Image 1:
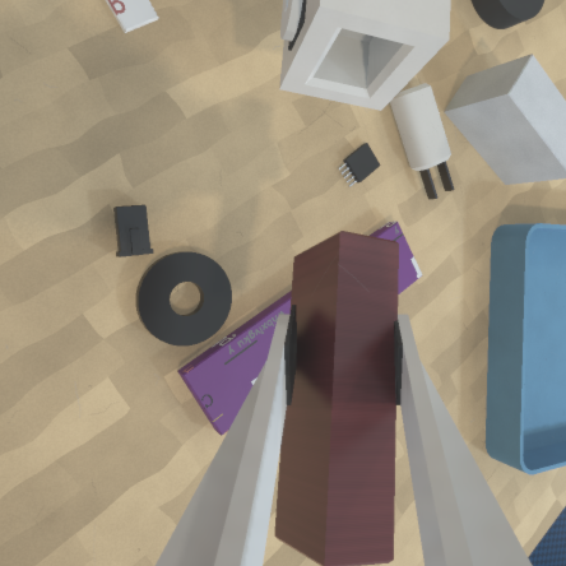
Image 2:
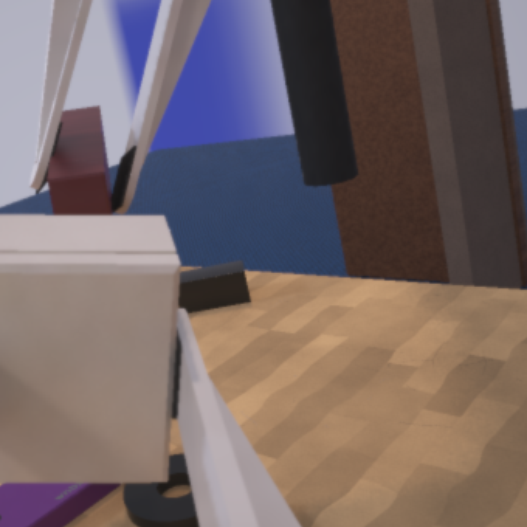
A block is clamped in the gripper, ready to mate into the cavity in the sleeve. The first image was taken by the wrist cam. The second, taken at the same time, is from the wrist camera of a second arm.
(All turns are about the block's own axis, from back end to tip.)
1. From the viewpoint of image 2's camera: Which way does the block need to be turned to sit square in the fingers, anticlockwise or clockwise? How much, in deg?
Clockwise, 27.4°
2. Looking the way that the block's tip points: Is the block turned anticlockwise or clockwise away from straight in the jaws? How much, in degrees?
Clockwise, 27.4°
